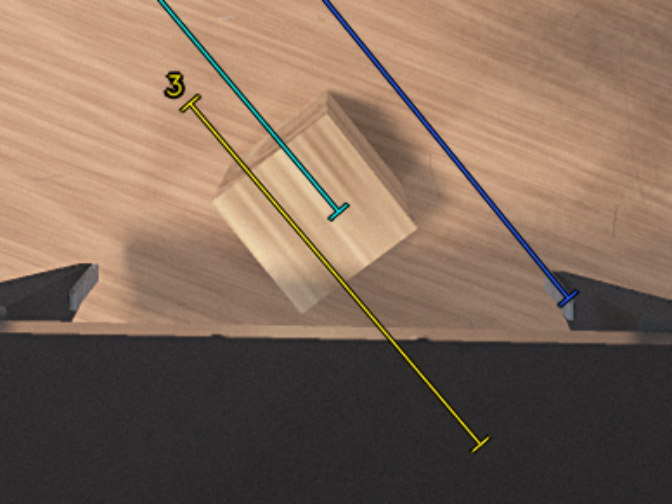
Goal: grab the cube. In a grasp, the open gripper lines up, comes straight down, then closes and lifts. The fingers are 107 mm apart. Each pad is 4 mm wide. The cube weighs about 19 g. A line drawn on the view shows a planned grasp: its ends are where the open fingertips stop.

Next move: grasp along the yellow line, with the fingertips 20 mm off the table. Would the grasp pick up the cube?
Yes
